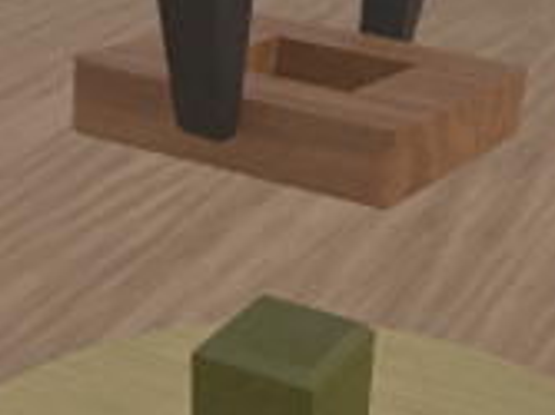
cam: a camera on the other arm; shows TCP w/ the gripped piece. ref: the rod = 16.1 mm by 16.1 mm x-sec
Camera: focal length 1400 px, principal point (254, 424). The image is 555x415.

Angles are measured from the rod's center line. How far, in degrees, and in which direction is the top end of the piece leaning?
3° to the right
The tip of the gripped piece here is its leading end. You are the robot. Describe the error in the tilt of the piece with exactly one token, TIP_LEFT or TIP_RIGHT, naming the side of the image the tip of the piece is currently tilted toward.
TIP_LEFT
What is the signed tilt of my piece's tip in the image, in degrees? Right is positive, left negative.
-3°
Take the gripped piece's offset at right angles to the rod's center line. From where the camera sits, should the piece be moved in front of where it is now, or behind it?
in front
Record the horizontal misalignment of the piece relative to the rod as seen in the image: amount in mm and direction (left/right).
1.2 mm right
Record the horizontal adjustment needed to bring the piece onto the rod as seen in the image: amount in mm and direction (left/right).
1.2 mm left
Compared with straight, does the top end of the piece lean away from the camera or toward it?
away
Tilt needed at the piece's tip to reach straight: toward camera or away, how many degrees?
Away, 6°
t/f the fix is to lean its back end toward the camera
true
